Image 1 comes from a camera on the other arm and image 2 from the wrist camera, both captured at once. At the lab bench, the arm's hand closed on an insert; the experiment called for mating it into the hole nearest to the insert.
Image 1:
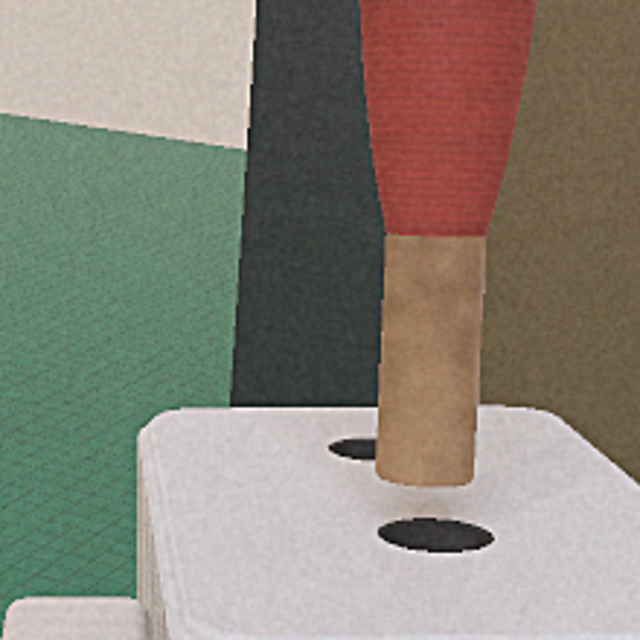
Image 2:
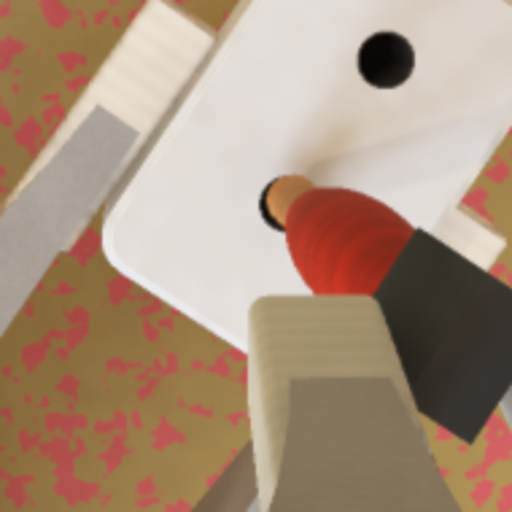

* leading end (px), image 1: x=424, y=478
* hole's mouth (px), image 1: x=435, y=534
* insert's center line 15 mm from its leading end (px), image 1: x=436, y=240
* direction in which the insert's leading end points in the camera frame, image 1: [-0.03, 0.99, 0.12]
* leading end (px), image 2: x=291, y=199
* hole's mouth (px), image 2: x=288, y=204
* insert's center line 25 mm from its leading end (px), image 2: x=331, y=232
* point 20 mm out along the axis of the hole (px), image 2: x=305, y=238
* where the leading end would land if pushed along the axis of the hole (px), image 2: x=289, y=194
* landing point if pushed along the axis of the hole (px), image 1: x=422, y=529
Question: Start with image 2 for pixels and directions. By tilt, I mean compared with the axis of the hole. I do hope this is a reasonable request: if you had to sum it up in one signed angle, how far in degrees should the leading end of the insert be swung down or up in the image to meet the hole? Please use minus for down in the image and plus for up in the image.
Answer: +3°
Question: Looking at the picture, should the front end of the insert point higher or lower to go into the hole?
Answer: higher
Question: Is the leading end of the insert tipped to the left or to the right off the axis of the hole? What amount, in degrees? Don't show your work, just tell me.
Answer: 4° left
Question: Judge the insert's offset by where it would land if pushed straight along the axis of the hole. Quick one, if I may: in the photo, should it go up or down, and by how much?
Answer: Down, 1 mm
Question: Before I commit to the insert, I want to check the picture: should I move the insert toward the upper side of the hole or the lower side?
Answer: Move it toward the lower side in the picture.
